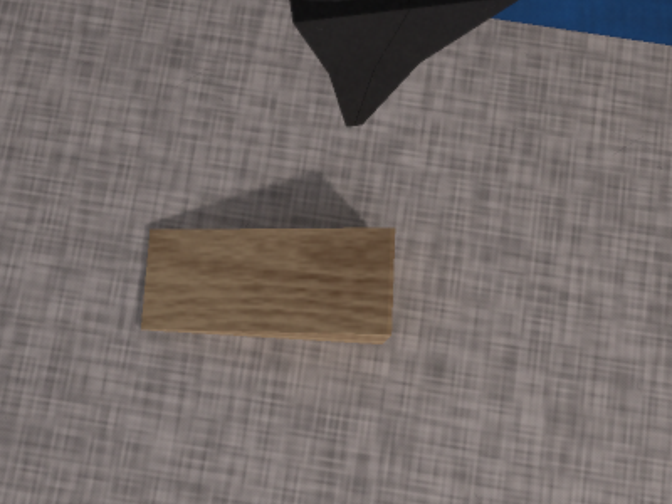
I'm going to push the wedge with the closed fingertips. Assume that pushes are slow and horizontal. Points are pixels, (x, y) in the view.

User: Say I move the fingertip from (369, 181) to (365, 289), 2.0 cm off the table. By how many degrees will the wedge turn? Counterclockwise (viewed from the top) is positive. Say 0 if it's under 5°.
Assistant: -24
